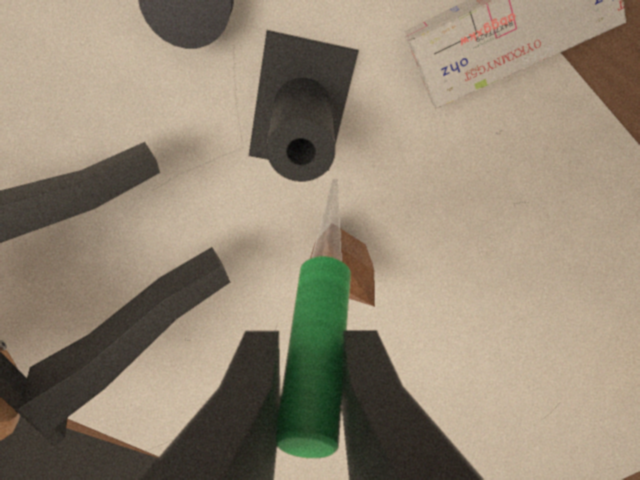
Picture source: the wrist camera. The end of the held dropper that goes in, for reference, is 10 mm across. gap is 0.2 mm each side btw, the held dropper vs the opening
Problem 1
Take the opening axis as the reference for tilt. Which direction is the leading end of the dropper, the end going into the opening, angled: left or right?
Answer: right
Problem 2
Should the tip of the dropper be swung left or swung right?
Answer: It should be swung left.
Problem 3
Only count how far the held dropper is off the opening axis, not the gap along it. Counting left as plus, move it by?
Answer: 11.7 mm
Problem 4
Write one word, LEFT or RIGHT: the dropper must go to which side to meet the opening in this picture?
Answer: LEFT
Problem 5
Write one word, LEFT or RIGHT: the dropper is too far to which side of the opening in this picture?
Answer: RIGHT
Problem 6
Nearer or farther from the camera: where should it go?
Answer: nearer
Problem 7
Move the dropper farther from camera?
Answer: No
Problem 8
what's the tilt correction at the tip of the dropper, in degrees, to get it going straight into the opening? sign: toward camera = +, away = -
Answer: -13.7°
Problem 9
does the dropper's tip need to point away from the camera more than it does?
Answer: yes
